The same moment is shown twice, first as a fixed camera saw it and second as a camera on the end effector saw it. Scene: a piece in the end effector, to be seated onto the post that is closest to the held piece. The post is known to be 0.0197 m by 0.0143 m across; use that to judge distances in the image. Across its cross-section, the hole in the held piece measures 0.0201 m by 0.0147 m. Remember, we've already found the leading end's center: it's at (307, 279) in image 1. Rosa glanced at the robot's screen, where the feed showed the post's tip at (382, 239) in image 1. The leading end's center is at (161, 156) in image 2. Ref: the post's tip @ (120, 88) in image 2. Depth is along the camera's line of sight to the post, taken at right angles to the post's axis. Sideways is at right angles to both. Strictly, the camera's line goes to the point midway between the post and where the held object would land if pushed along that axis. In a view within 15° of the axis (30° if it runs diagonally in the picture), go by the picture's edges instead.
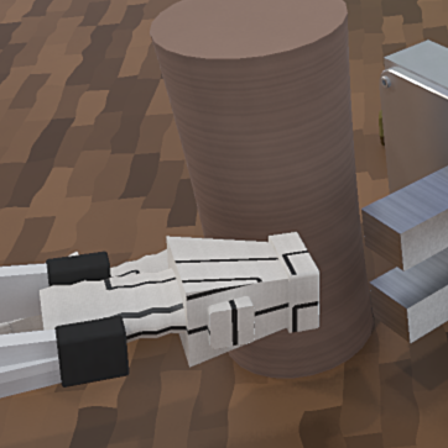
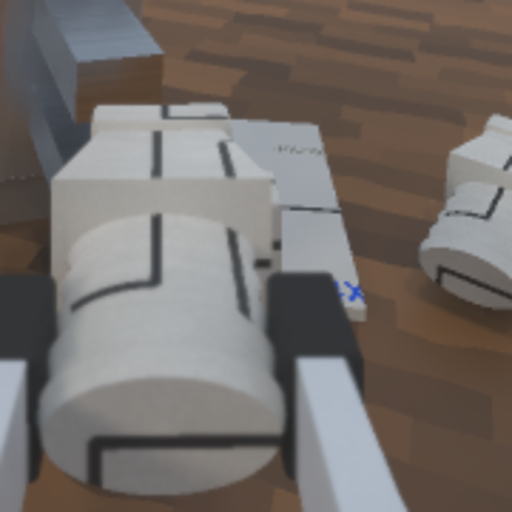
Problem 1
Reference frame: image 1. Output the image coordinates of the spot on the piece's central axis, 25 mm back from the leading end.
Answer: (222, 292)

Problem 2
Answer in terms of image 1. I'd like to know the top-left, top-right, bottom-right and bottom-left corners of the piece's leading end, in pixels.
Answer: (296, 230), (319, 271), (319, 330), (296, 286)

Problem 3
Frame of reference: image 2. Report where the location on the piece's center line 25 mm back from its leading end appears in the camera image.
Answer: (161, 219)

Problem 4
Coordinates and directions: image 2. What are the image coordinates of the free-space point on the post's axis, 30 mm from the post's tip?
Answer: (164, 161)

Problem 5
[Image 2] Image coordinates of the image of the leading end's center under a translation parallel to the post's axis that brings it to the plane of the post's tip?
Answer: (119, 88)

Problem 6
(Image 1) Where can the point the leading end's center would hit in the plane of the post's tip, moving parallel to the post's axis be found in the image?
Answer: (382, 239)

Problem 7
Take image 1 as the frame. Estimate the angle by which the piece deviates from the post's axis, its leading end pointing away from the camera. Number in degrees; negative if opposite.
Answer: -9

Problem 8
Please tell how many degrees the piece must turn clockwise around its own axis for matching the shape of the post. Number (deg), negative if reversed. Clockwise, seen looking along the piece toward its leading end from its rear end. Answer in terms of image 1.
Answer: 2

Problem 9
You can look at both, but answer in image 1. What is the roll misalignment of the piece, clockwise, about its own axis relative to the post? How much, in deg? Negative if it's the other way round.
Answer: -2

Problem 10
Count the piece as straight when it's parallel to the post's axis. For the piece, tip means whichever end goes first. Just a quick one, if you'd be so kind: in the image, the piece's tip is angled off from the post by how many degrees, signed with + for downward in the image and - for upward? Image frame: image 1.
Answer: +18°

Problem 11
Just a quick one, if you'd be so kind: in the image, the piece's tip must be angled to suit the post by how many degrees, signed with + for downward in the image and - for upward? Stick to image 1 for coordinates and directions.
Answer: -18°

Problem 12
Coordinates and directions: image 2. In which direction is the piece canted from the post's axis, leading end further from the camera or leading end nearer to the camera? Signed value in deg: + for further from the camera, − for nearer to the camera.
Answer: 17
